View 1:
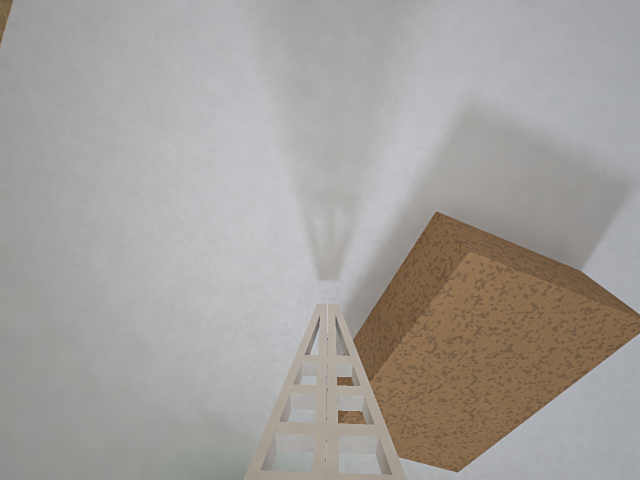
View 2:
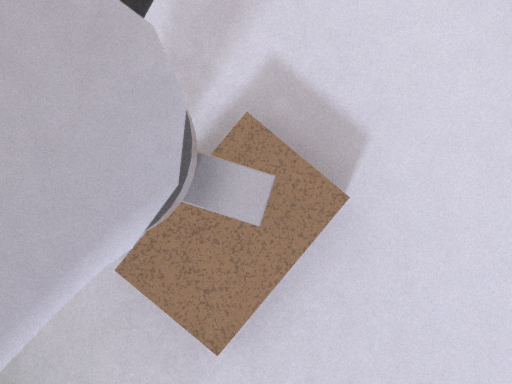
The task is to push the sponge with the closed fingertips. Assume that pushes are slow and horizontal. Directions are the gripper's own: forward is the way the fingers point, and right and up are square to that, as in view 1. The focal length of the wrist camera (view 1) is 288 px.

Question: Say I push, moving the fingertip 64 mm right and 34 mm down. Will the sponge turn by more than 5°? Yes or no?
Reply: Yes
